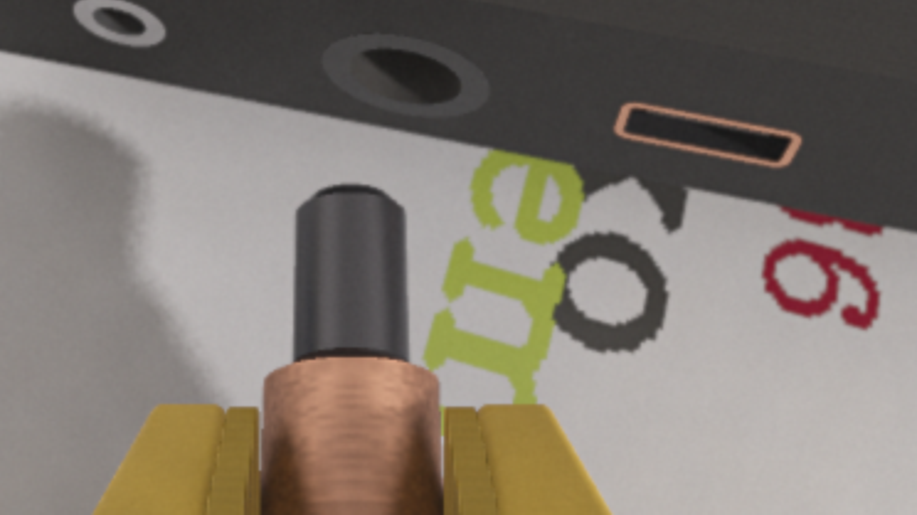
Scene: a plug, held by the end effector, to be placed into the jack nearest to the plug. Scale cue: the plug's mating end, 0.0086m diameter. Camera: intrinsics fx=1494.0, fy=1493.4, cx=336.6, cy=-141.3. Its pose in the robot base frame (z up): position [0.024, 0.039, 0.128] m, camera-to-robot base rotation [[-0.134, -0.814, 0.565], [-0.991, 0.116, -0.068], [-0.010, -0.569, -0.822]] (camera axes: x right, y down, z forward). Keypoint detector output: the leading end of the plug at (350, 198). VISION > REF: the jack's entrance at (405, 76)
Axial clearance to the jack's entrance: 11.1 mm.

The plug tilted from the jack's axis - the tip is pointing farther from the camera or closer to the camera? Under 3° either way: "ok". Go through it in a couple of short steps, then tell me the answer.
If it were straight, the plug would be seen about 69° from end-on
It's seen about 68° from end-on
Its rear end leans 69 - 68 = 1° closer to the camera, so its tip points farther from the camera
Answer: ok

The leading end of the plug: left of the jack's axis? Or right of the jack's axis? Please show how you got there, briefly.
Tip at (350, 198), jack at (405, 76)
Gap along the axis ≈ 11.1 mm
Pushed straight in, it lands at (379, 71)
Its miss has a component of 26.4 px left
Scale that way ≈ 12.32 px/mm
Offset = 26.4 / 12.32 = 2.1 mm
Answer: Left

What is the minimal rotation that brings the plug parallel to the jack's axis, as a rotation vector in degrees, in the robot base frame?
[0, 0, -12]

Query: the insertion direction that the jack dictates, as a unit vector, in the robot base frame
[0.94, -0.34, 0.00]

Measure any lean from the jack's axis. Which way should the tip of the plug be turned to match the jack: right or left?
Right

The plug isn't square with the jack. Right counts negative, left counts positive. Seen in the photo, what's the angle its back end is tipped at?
-12°

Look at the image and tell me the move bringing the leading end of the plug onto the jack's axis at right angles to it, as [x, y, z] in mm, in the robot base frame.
[-0.7, -2.0, 0.0]

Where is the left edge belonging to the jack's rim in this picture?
(349, 63)

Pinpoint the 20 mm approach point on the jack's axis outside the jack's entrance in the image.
(353, 316)

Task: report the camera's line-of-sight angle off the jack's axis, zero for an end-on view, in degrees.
64°

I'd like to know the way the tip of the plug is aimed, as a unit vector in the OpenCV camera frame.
[0.00, -0.82, 0.58]

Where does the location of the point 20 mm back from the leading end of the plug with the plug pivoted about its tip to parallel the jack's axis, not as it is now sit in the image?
(290, 465)
